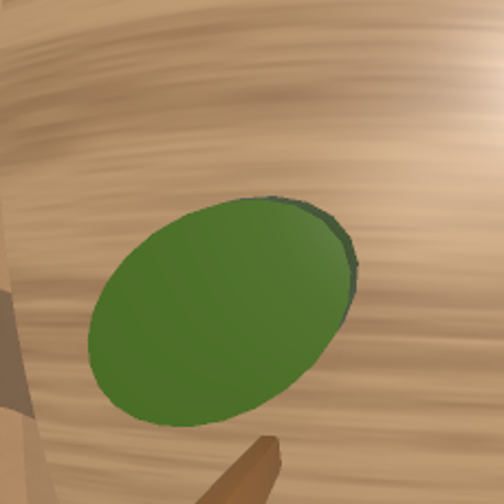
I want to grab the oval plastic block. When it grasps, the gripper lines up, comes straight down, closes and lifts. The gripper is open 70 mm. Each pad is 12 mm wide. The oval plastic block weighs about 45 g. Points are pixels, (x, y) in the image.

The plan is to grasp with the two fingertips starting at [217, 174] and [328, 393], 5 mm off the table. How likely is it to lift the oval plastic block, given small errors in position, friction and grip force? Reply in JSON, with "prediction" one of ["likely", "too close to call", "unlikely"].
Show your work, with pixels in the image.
Way in: clear.
The fingers overlap it by 7 mm from their tips.
Width at the pads: 53 mm
Once gripped, the pads press on it about 15° from head-on.
Weight: about 45 g
Center of mass: [211, 316], 21 mm horizontally from the middle of where it's gripped
The pads can hold that.
Answer: {"prediction": "likely"}
